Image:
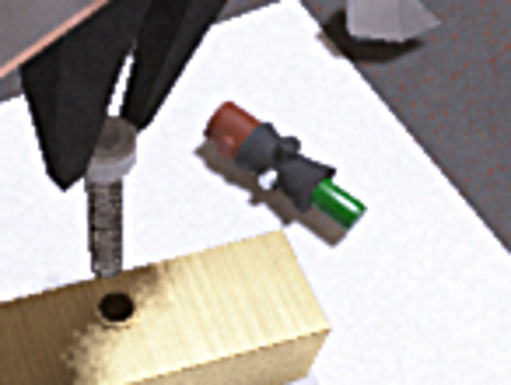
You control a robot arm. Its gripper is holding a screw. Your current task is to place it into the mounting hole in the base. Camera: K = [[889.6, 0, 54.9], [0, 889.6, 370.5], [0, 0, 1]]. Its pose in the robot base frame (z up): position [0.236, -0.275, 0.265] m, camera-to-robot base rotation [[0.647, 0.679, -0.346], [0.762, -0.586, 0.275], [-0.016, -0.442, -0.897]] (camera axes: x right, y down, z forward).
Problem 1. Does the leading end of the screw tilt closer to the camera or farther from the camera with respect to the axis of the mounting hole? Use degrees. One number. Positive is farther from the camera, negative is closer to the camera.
-2

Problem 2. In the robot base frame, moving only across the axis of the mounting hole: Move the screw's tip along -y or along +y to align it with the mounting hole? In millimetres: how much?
0 mm

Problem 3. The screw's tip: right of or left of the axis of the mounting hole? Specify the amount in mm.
left, 4 mm

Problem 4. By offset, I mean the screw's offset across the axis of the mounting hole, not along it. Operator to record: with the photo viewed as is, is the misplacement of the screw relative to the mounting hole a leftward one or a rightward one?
Leftward

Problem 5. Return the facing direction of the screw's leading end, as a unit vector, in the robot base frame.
[0.06, 0.01, -1.00]

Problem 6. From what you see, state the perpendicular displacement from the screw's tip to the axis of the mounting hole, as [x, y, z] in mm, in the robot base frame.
[4.9, 0.5, 0.0]

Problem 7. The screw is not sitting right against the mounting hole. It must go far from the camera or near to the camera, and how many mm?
Near to the camera, by 3 mm.

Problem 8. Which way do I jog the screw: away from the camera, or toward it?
toward

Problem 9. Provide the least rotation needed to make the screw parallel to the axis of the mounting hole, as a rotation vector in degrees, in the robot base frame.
[-1, 3, 0]

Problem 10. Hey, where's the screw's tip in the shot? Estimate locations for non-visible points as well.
(106, 265)

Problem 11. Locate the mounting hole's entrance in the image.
(116, 307)

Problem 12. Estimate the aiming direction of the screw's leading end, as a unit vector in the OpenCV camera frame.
[0.07, 0.47, 0.88]

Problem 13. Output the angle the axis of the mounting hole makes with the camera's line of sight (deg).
30 deg

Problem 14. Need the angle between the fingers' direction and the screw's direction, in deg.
14 deg

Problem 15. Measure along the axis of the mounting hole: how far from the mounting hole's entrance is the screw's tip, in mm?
17 mm

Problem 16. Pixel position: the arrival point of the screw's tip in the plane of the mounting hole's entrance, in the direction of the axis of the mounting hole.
(104, 297)
